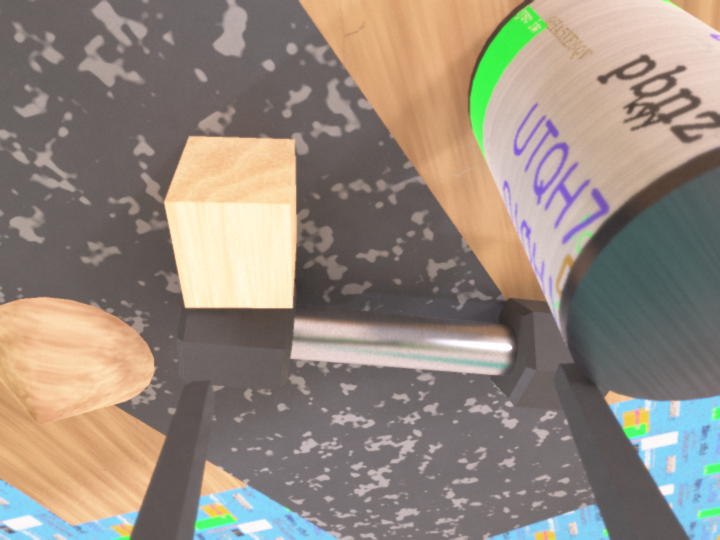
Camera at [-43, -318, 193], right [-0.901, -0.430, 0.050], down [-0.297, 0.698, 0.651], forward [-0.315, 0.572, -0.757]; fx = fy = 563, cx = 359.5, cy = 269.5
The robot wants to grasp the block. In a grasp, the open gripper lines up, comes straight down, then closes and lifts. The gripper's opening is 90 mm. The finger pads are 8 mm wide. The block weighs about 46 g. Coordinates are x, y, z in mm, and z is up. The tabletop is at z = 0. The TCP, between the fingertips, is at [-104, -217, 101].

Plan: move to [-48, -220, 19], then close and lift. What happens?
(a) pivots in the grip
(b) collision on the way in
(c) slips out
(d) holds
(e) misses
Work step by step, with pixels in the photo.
Open fingertips: [85, 145] and [354, 136]
Their height above the table: 19 mm
Way in: clear.
Between the pads: nothing. They close 3 mm to the side of it.
Answer: e
